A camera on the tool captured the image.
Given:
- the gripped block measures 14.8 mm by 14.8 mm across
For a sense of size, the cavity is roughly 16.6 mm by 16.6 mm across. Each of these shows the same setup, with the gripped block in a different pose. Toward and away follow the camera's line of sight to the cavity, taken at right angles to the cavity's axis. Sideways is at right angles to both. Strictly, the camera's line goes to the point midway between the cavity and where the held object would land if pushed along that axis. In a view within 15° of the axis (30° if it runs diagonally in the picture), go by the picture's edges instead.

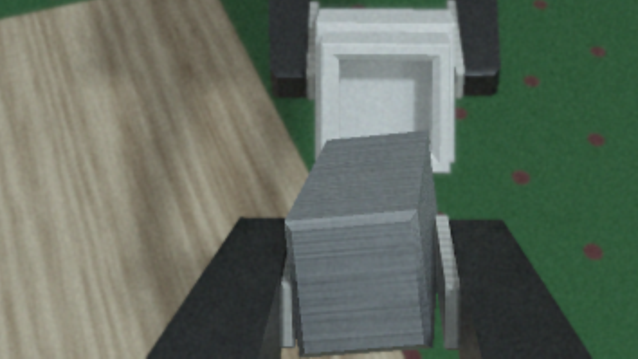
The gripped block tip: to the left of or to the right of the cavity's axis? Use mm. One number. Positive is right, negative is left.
-0.7

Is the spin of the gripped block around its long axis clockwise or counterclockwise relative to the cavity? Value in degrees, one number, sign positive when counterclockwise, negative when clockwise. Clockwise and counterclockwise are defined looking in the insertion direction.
7

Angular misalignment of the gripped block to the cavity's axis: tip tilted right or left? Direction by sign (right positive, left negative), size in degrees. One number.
5

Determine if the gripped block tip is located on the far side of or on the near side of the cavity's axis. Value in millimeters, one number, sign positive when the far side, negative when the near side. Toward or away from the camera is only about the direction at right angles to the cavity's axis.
1.9

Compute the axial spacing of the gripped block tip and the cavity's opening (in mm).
30.8 mm

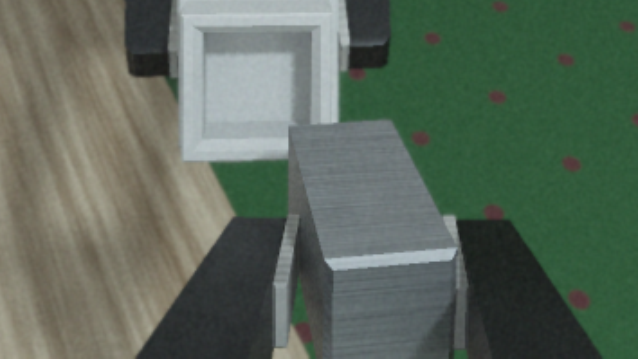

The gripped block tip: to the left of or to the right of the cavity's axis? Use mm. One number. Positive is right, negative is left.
11.5

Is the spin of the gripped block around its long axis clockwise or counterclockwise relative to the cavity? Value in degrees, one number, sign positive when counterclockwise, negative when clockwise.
0

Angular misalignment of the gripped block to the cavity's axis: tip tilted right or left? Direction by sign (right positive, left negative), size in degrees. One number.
-6

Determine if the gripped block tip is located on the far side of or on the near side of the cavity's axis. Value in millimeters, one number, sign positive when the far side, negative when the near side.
9.6

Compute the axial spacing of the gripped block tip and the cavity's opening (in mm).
9.6 mm

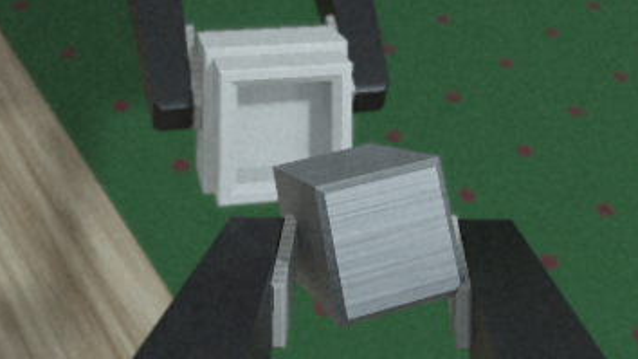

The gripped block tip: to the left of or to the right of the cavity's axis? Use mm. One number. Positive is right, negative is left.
0.4

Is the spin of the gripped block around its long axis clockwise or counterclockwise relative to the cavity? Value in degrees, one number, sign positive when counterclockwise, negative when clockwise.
8

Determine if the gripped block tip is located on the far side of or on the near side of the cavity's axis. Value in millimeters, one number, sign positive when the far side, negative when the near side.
2.9

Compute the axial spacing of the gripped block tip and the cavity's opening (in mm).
26.2 mm

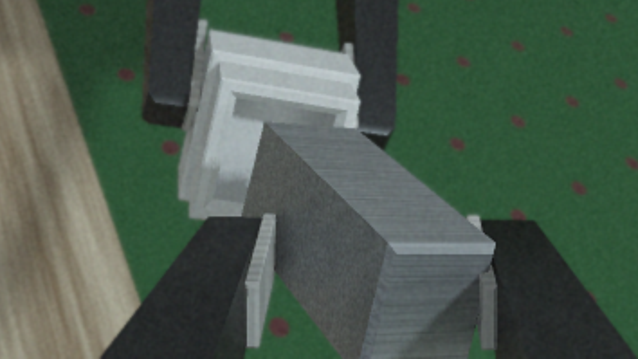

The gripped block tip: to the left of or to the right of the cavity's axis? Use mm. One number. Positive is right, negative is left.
2.4

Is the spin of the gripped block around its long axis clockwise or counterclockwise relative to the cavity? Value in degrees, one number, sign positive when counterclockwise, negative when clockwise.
-1

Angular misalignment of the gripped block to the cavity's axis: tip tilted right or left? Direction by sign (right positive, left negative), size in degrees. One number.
-16

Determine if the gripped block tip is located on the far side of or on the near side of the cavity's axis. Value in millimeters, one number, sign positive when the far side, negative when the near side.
-4.1

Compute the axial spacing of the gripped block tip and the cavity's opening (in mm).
17.2 mm

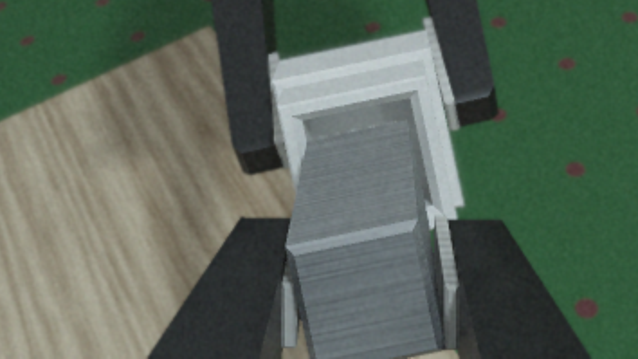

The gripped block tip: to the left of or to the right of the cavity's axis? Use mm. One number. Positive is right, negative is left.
0.1

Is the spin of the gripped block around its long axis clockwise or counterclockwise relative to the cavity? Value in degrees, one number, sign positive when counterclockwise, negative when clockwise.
0

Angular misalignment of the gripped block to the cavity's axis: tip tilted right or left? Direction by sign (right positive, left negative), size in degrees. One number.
0

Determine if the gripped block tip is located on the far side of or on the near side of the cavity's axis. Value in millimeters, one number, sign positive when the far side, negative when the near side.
0.3

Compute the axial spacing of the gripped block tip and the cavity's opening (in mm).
4.1 mm
